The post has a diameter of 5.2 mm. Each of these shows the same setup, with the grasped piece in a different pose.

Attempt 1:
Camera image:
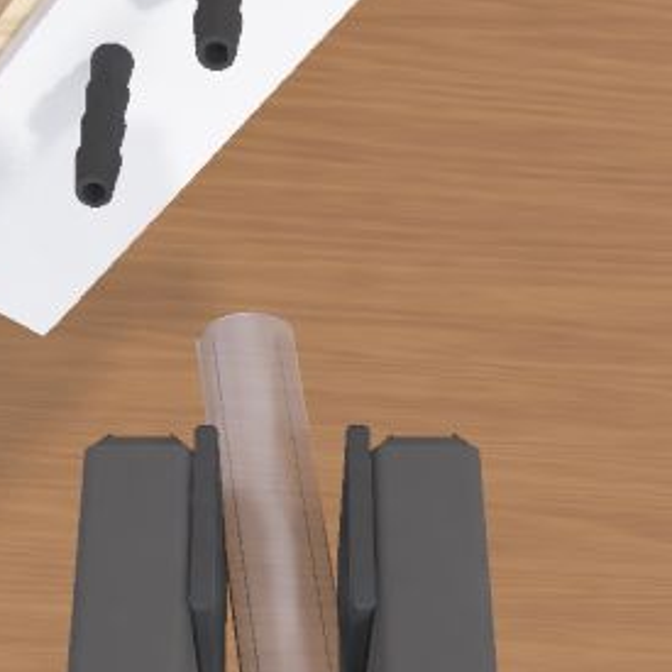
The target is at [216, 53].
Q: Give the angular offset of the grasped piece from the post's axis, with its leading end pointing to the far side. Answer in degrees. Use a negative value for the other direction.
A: -15
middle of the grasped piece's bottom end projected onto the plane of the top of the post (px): [250, 106]
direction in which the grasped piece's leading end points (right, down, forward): [-0.14, -0.88, 0.46]

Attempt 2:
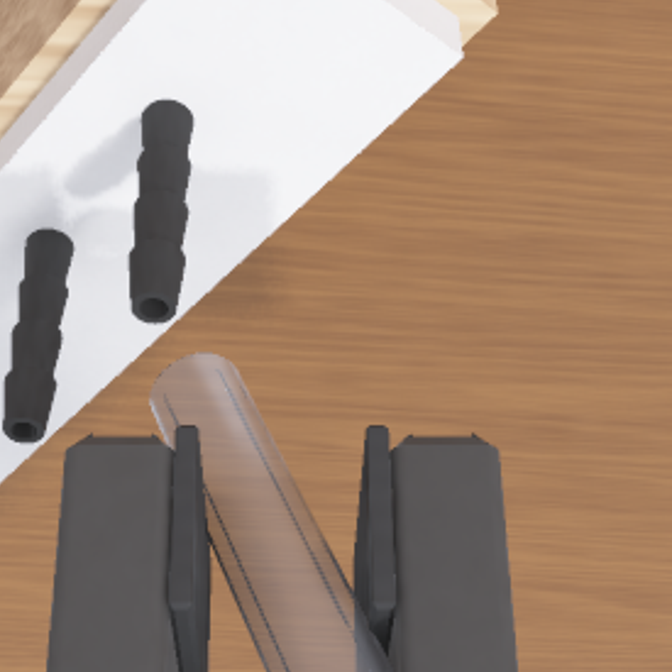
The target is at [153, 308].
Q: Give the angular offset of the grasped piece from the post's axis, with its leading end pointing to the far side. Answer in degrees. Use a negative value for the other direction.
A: 13
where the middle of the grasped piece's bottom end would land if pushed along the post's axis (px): [196, 352]
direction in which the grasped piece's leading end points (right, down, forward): [-0.32, -0.61, 0.72]

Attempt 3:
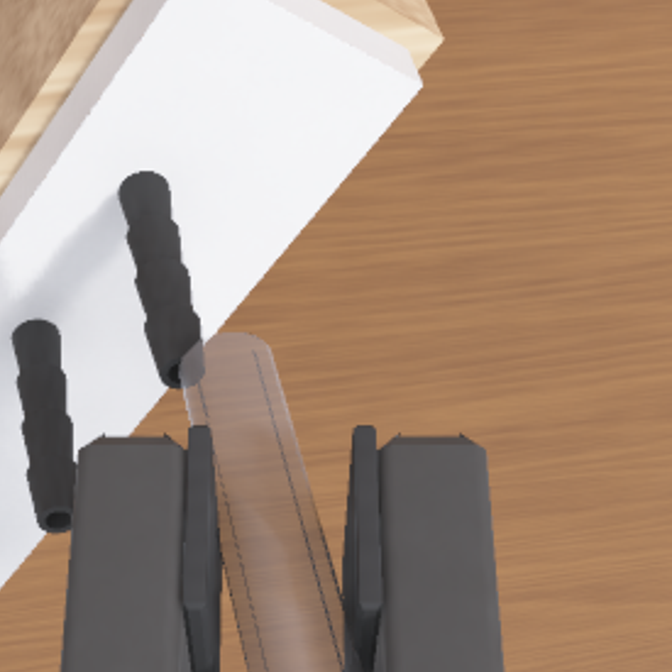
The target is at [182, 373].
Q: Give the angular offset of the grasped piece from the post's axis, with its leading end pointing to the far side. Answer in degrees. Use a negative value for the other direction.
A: -2
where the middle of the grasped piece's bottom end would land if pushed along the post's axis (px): [224, 360]
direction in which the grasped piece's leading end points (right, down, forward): [-0.21, -0.75, 0.63]

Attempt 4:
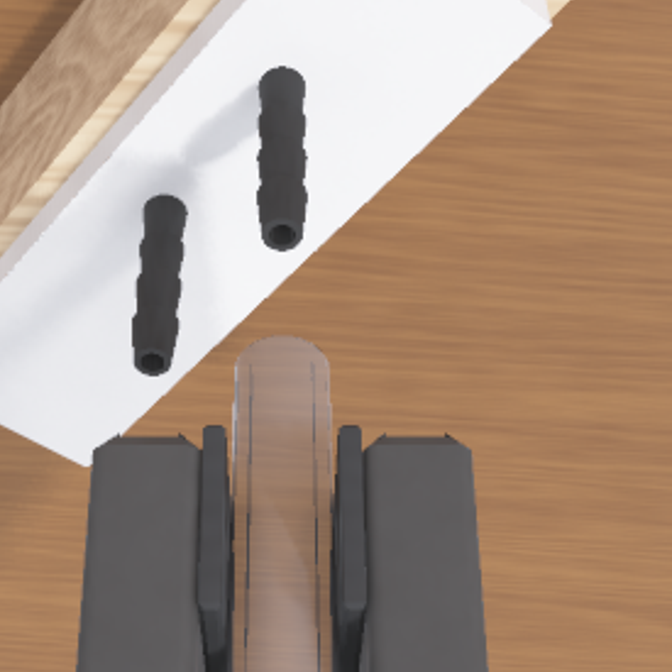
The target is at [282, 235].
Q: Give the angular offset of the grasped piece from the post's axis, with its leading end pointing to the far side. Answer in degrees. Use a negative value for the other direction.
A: 0
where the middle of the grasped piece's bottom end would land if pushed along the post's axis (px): [282, 235]
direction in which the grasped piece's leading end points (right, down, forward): [0.00, -0.73, 0.68]

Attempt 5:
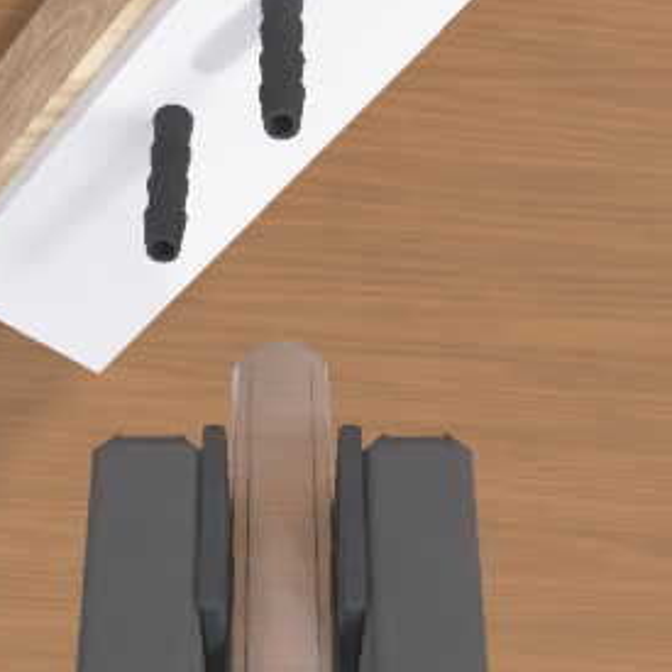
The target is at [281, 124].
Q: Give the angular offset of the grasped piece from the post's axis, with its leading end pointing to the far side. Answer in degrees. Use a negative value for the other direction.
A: 3
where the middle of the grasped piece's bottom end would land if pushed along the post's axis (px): [280, 124]
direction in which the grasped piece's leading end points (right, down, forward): [-0.01, -0.70, 0.72]

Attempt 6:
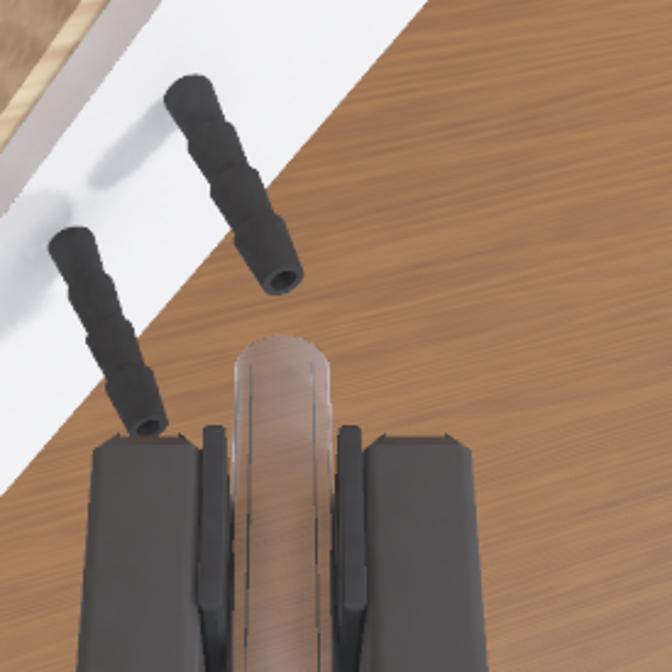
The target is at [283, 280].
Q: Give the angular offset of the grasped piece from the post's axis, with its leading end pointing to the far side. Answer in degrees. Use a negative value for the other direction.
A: 17
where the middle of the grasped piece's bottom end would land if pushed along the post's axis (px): [247, 298]
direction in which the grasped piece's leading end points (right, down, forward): [0.00, -0.73, 0.68]

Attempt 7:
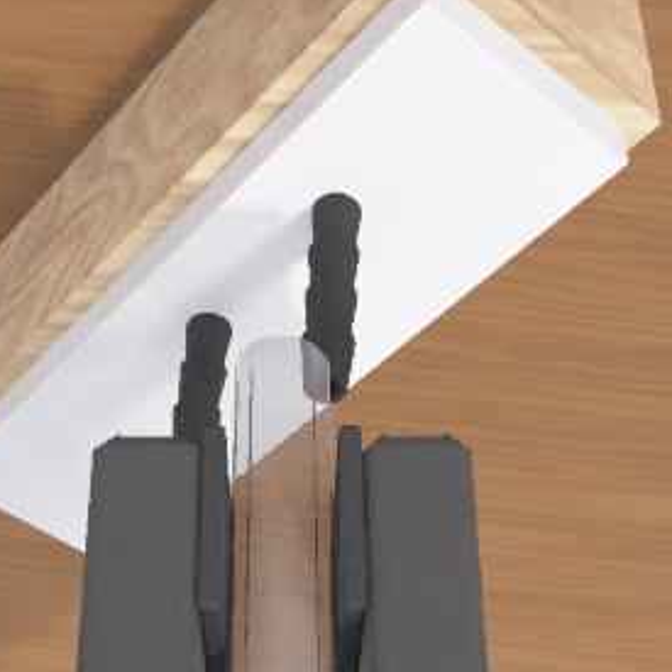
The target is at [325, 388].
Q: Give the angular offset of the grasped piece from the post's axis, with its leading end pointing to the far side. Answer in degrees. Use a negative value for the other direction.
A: 0
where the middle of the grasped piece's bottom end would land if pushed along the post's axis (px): [283, 358]
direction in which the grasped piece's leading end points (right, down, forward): [0.00, -0.73, 0.68]

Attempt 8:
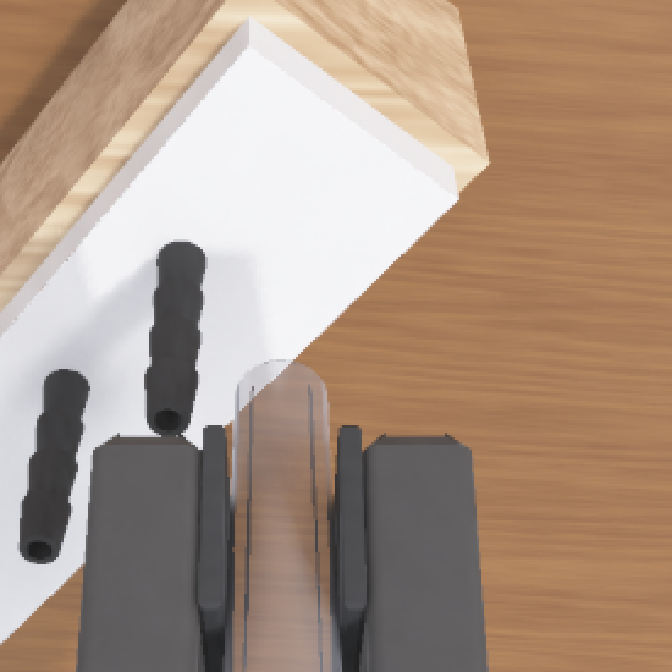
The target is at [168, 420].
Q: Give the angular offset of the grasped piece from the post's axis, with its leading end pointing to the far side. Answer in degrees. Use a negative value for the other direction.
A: 6
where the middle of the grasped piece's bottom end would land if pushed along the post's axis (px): [281, 391]
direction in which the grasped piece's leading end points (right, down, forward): [0.00, -0.58, 0.82]
